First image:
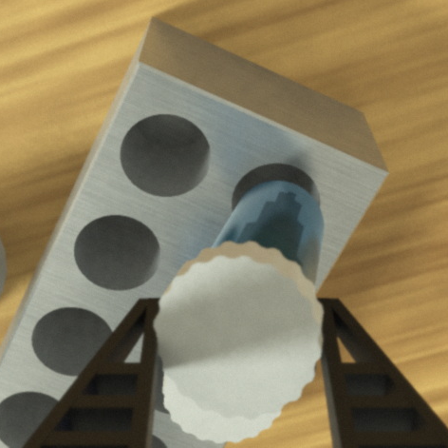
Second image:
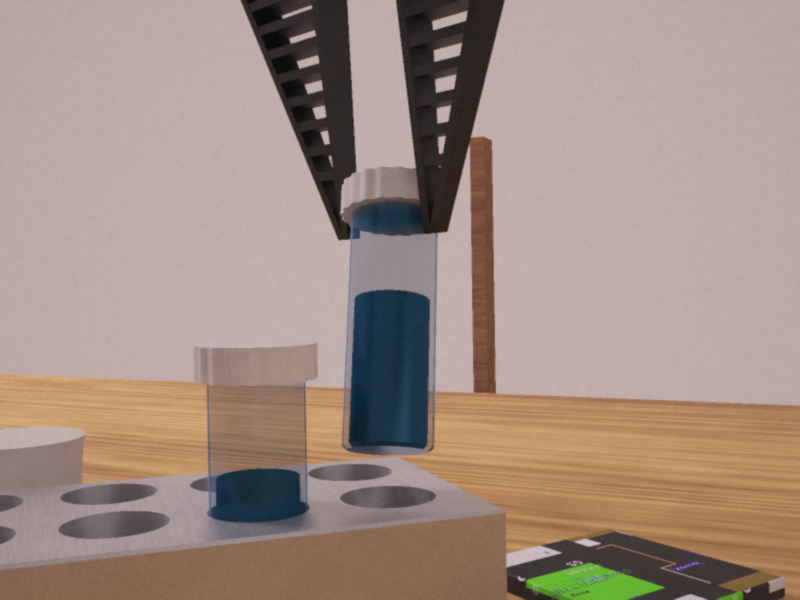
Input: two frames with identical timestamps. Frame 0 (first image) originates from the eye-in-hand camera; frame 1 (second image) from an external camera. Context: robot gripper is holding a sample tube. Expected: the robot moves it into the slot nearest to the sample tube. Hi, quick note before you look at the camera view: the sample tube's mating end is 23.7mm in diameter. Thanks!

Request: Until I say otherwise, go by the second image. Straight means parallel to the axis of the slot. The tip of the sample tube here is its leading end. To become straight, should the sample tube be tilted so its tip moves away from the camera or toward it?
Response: It should be tilted so its tip moves away from the camera.
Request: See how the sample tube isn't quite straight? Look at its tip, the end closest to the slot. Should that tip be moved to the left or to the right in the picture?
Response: Right
